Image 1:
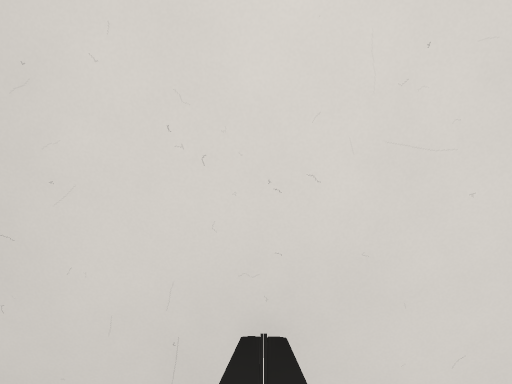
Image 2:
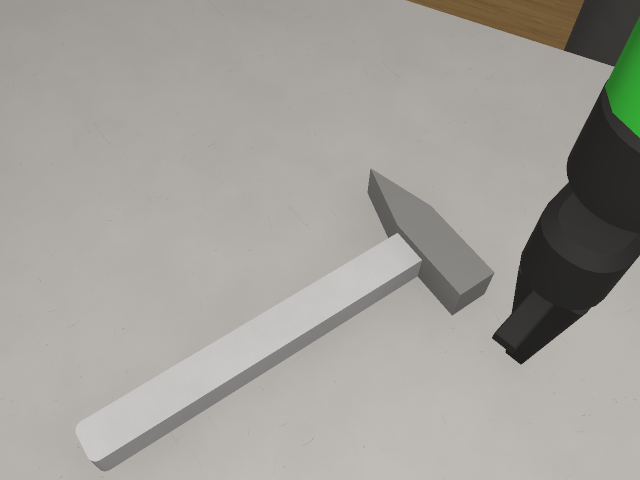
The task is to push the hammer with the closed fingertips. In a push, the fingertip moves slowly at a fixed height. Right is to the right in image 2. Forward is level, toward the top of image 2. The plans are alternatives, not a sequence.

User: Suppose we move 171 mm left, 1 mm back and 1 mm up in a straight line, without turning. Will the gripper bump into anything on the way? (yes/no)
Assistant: yes

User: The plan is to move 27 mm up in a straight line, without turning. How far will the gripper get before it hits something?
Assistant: All the way

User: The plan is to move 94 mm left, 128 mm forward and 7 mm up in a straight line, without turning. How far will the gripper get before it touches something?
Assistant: About 33 mm
